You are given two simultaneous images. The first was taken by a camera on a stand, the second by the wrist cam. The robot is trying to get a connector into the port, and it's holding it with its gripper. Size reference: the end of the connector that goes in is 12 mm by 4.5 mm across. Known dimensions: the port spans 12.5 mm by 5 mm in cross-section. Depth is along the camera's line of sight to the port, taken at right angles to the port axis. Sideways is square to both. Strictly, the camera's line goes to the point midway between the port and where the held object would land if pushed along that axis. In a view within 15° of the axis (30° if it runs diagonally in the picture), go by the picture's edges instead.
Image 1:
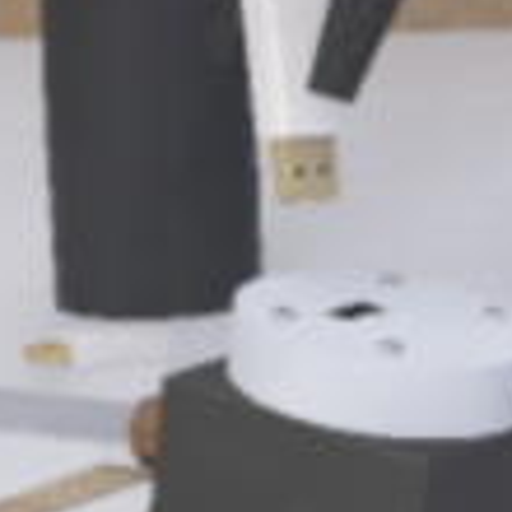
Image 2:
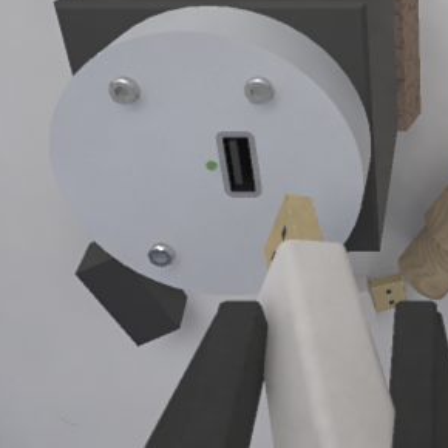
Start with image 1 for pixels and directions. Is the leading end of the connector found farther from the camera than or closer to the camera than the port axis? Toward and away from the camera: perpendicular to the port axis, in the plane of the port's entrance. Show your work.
Image 1: tip at (309, 202), port at (355, 311)
Image 2: tip at (287, 222), port at (239, 165)
Let g be the gap along the axis, d the offset away from image 1's camera, and s the offset to the right in image 1
s ≈ -11.2 mm
In image 1 it looks 19.2 mm out along the axis: 0.96 g + 0.28 d = 19.2
In image 2 it looks 11.3 mm across the axis (right is positive): 0.89 d - 0.45 s = 11.3
Solving: g = 17.9 mm, d = 7.0 mm
So: Farther

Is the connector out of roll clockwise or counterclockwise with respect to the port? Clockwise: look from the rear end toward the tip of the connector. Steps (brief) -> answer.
Across its tip, its midline runs from (282, 204) to (335, 200)
Matched to the port, that would run from (291, 202) to (326, 201)
So it's rolled about 24° clockwise
So: Clockwise

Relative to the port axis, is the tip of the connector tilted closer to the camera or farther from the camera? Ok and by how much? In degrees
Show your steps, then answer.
If it were straight, the connector would be seen about 76° from end-on
It's seen about 93° from end-on
Its rear end leans 93 - 76 = 17° farther from the camera, so its tip points closer to the camera
So: Closer, 17°

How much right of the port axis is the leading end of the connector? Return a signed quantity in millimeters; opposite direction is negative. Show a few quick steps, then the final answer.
Tip at (309, 202), port at (355, 311)
Gap along the axis ≈ 18.0 mm
Pushed straight in, it lands at (299, 293)
Its miss has a component of 58.3 px left
Scale that way ≈ 5.19 px/mm
Offset = 58.3 / 5.19 = 11.2 mm
So: -11.2

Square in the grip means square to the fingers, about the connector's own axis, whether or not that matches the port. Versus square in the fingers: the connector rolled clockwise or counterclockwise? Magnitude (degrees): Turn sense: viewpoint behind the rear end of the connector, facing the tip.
Clockwise, 25°

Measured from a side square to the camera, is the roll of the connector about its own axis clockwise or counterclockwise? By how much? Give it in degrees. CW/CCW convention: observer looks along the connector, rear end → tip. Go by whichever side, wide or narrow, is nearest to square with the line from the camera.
Hard to tell from this view: somewhere between 20° counterclockwise and 55° counterclockwise. A closer look or another angle would help.
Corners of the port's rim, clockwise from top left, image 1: (326, 313), (362, 302), (384, 308), (348, 320)
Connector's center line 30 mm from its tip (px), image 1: (291, 41)
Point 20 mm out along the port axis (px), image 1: (368, 209)
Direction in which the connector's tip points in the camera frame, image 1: [0.10, 0.98, 0.16]
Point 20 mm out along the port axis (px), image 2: (204, 230)
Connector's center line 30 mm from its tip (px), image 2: (321, 377)
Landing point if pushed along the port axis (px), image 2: (308, 164)

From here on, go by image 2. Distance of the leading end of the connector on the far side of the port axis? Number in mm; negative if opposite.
-6.0

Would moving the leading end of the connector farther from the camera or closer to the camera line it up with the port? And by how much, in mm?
Farther, 6.0 mm
